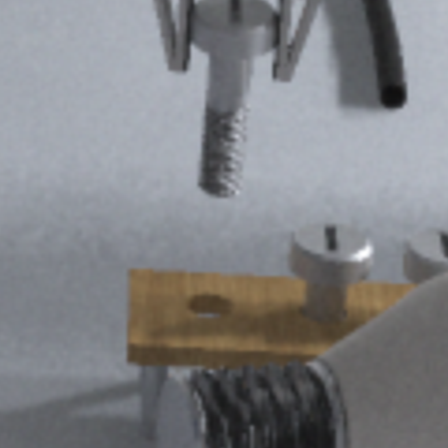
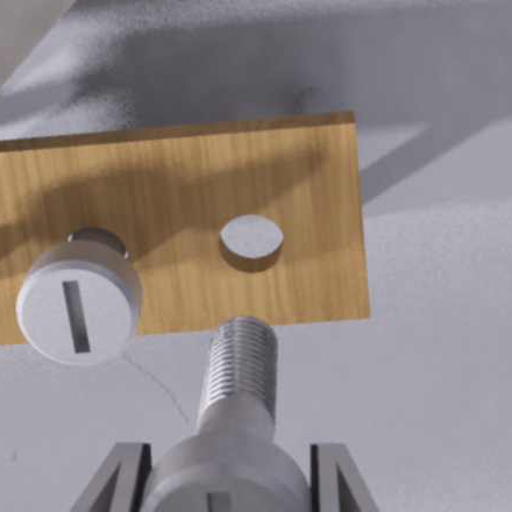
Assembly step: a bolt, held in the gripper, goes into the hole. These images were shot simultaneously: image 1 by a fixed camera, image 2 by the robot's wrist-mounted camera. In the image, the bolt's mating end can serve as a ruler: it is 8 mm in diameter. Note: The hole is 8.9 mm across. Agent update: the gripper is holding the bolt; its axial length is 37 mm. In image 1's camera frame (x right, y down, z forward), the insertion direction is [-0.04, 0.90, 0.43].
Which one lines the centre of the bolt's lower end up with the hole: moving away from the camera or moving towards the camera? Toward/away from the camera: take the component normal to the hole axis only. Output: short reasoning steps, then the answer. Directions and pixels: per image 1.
Image 1: tip at (219, 186), hole at (210, 305)
Image 2: tip at (244, 345), hole at (251, 244)
Let g be the gap along the axis, d the offset away from image 1's camera, and s the offset to the right in image 1
s ≈ 0.0 mm
In image 1 it looks 21.7 mm out along the axis: 0.88 g + 0.48 d = 21.7
In image 2 it looks 11.5 mm out along the axis: 0.48 g + 0.87 d + 0.09 s = 11.5
Solving: g = 25.0 mm, d = -0.6 mm
Answer: Away
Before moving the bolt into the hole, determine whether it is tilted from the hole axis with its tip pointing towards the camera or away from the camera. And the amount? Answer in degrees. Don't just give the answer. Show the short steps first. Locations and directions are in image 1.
Tip at (219, 186)
30 mm back along its center line: (232, 44)
If it were straight, that would be at (231, 35)
The difference has a component of 7.7 px towards the camera
At about 2.21 px/mm, that's 7.7 / 2.21 = 3.5 mm
Its back end leans asin(3.5 / 30) = 7° that way, so its tip points away from the camera
Answer: 7° away
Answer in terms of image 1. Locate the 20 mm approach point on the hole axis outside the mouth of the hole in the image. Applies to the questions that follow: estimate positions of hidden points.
(217, 209)
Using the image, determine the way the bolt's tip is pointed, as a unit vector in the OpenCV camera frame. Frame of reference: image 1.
[-0.03, 0.85, 0.53]
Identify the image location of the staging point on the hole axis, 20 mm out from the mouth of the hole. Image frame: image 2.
(246, 326)
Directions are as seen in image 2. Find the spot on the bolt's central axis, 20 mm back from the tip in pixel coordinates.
(234, 438)
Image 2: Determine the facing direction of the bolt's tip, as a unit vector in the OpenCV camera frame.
[0.04, -0.26, 0.96]
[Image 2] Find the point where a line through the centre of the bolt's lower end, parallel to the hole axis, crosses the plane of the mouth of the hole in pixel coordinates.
(251, 240)
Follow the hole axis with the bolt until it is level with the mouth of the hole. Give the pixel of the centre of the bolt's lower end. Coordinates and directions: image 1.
(209, 306)
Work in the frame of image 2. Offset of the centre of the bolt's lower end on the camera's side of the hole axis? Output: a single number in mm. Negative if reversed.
0.6
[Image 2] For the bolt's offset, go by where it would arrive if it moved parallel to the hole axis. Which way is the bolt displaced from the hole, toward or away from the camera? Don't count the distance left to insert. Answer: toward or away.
toward
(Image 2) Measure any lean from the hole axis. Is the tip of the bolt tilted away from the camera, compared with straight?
Yes
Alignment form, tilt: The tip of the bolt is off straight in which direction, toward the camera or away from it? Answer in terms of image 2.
The tip is off straight by 7° away from the camera.
